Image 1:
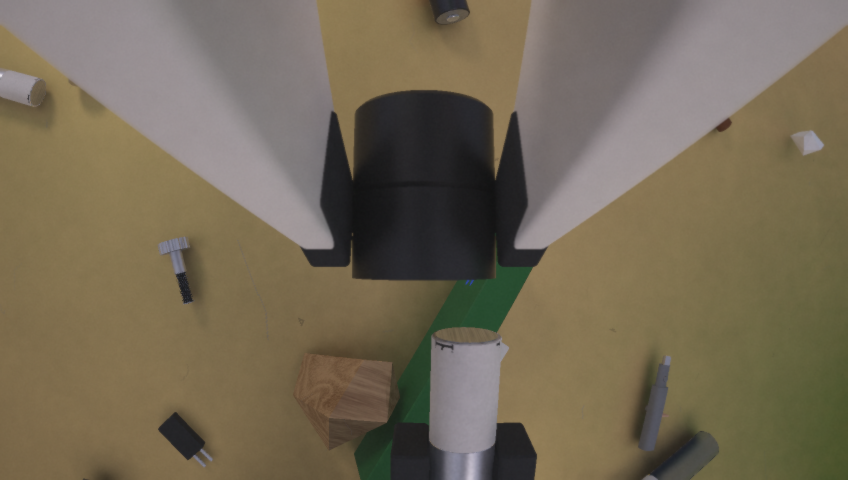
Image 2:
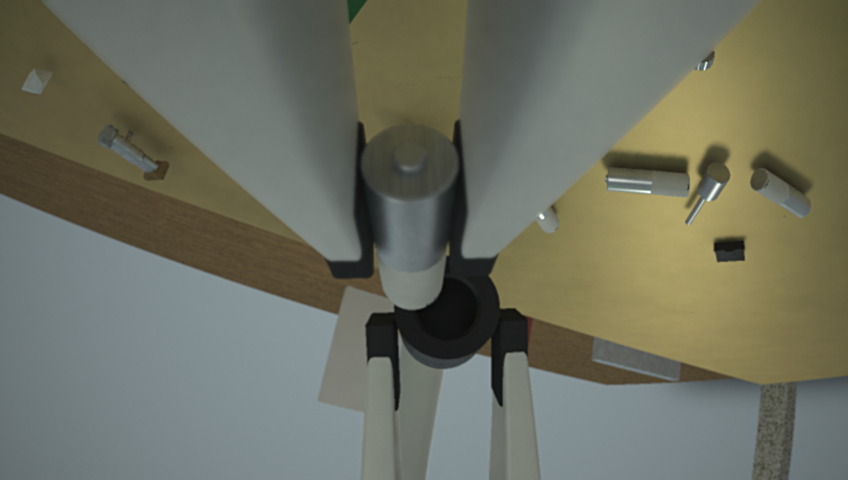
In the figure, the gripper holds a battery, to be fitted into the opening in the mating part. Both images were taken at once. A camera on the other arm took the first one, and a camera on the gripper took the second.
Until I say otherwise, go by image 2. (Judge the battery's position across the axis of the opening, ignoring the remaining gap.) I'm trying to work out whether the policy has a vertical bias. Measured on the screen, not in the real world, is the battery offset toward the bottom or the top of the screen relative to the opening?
Top
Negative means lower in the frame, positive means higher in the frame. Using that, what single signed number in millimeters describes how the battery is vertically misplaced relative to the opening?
+3.7 mm
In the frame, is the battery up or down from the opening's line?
It's up from the line in the frame.
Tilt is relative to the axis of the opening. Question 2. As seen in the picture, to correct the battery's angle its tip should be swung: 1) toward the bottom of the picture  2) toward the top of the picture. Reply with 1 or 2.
2
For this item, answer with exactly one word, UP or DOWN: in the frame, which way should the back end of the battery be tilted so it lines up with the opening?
DOWN
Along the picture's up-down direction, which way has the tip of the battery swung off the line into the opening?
Downward
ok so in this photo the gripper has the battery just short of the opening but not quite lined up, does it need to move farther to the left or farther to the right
farther to the right
